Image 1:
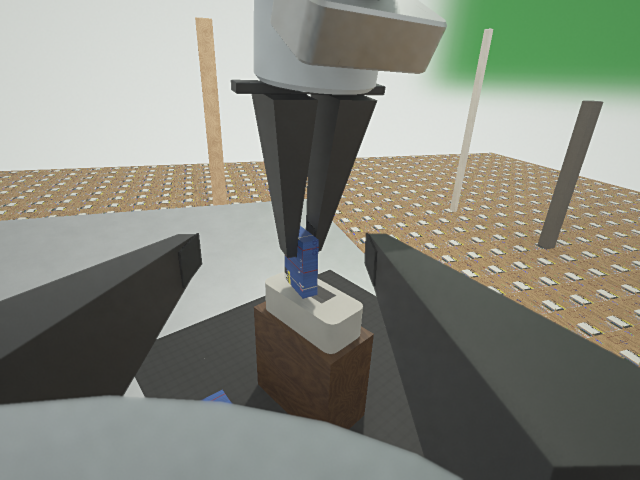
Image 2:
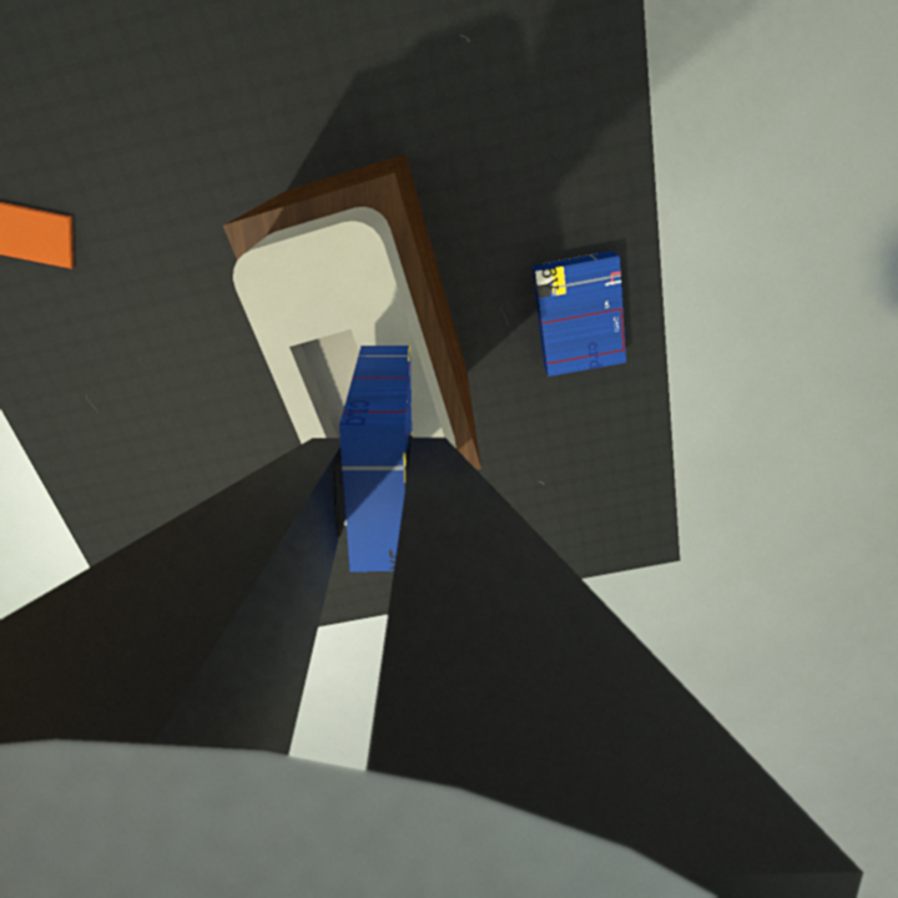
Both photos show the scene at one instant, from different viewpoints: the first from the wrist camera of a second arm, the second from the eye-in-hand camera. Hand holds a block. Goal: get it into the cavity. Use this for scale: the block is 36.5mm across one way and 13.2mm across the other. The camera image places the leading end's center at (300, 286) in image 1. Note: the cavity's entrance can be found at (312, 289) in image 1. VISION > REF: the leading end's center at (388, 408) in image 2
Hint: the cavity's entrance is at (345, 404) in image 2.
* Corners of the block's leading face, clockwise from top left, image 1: (284, 278), (298, 275), (317, 294), (302, 298)
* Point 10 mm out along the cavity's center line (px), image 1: (312, 279)
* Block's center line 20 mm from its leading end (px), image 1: (300, 265)
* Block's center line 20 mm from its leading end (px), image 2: (383, 440)
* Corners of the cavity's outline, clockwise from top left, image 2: (289, 346), (351, 329), (396, 457), (340, 472)
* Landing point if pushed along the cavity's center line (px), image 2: (389, 397)
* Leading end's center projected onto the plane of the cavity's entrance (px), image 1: (300, 294)
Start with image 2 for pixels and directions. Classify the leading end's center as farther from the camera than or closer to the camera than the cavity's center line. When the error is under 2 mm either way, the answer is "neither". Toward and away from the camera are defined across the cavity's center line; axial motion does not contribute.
Closer
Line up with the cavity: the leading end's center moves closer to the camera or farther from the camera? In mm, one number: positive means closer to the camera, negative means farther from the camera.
-5.2
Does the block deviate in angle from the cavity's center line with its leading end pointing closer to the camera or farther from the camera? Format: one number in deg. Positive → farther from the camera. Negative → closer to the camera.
-1
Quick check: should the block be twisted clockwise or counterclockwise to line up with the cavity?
counterclockwise
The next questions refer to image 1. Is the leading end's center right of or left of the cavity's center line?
Left
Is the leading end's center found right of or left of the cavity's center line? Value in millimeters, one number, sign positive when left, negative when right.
10.5
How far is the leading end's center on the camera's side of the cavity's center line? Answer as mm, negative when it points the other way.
7.8
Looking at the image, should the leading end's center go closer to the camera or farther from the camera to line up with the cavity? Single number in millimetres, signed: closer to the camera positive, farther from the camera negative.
-7.8
